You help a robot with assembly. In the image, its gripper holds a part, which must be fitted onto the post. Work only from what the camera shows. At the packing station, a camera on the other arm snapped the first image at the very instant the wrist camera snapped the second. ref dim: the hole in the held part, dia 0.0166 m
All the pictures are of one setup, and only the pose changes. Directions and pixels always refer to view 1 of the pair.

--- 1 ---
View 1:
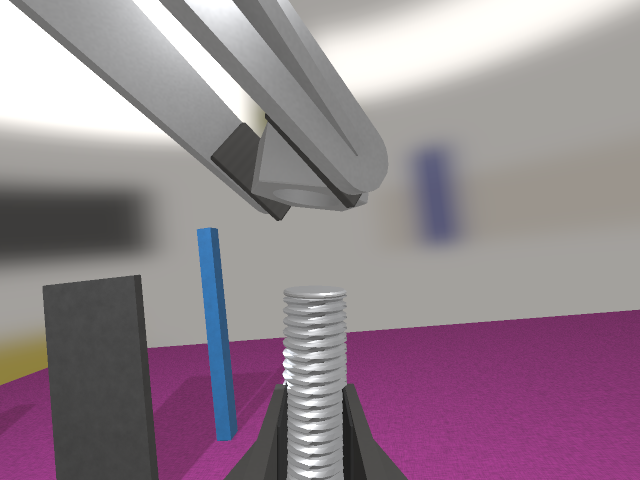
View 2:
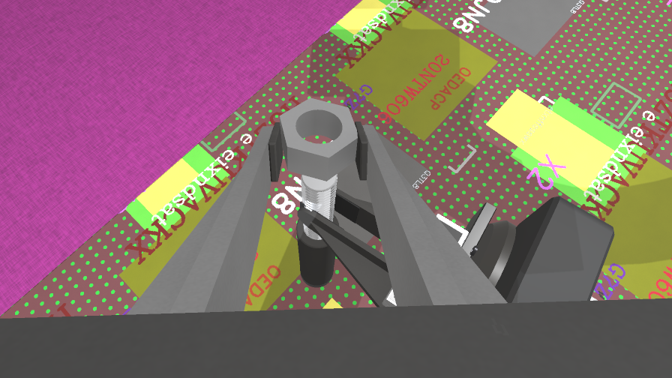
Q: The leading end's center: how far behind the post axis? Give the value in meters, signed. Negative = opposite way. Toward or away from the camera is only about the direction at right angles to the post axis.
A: -0.0003
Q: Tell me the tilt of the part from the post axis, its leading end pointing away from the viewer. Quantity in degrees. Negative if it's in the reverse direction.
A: -3
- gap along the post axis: 0.0222 m

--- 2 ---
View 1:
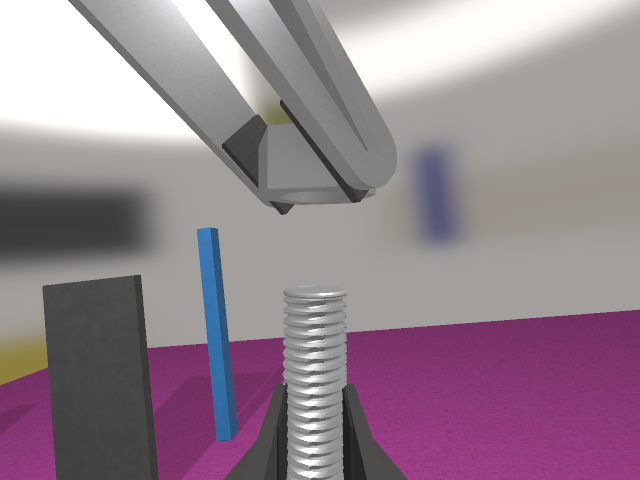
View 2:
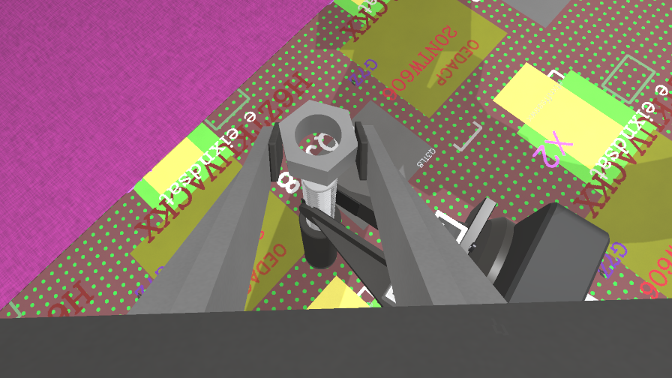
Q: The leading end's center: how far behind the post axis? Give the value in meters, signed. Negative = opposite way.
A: 0.0000
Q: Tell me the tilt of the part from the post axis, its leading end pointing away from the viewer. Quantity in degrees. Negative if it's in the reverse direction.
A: 0
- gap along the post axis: 0.0225 m

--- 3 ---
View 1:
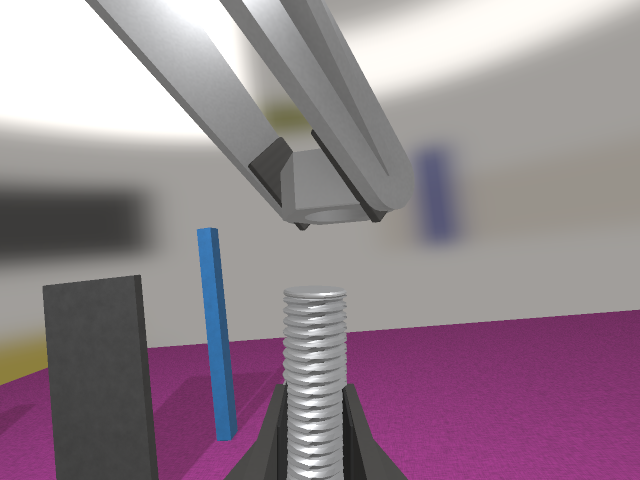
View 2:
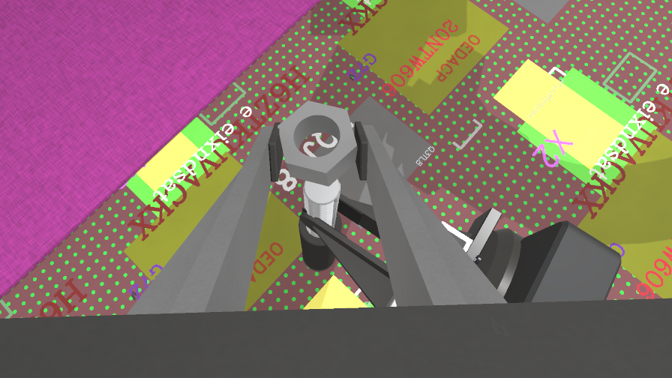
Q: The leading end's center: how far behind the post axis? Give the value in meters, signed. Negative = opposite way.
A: 0.0053
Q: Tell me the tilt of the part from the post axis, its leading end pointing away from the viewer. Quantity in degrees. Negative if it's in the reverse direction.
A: -5
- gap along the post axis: 0.0184 m
